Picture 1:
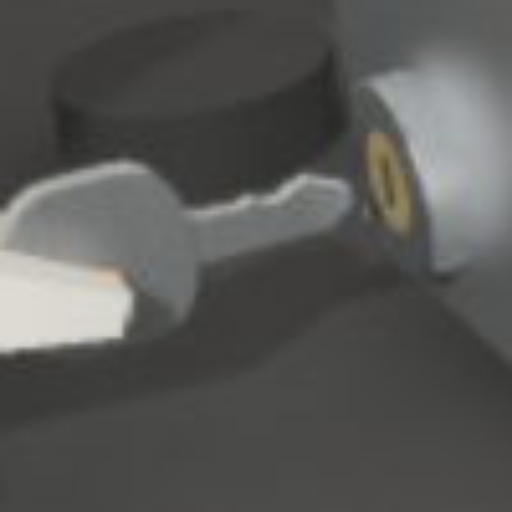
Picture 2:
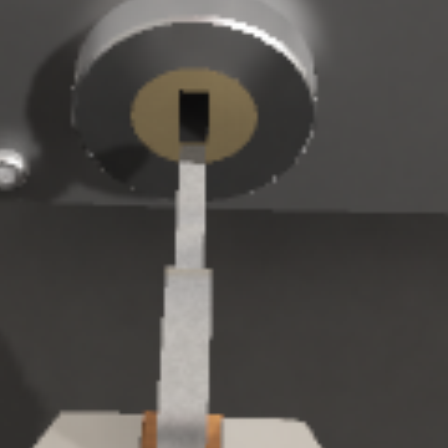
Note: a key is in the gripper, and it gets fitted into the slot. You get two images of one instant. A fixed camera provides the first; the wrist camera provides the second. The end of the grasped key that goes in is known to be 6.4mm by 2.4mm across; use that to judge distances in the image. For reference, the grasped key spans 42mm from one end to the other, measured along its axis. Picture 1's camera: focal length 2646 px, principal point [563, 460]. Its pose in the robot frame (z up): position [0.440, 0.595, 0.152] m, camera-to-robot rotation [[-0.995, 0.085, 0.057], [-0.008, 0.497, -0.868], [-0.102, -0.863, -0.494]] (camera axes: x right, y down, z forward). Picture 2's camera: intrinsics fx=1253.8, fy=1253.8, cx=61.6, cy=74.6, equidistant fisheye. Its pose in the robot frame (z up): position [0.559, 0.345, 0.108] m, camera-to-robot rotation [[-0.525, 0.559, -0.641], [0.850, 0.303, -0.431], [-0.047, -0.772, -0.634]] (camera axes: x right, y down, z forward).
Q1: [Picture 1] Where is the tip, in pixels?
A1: [347, 192]
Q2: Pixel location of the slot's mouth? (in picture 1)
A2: [388, 181]
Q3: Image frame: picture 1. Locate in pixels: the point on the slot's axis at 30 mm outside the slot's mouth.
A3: [150, 249]
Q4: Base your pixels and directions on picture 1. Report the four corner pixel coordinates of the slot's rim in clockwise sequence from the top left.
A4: [379, 151], [389, 158], [396, 212], [387, 204]
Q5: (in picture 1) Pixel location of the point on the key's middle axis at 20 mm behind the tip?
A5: [188, 236]
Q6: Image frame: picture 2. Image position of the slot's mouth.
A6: [194, 117]
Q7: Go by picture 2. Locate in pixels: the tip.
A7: [193, 152]
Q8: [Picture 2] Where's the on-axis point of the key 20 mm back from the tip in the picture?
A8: [187, 314]
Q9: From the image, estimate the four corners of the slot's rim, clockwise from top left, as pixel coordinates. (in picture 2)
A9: [179, 90], [209, 90], [207, 143], [178, 142]
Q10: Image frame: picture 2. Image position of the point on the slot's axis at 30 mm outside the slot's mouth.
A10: [185, 360]
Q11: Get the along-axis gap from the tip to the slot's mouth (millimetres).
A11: 5.2
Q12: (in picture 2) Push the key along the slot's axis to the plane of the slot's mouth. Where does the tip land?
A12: [194, 116]
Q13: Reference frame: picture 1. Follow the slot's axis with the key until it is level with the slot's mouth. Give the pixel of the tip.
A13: [388, 180]
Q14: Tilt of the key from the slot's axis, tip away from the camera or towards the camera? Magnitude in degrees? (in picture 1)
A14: 0.0°
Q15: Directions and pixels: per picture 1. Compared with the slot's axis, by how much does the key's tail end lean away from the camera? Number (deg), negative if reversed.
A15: 0.0
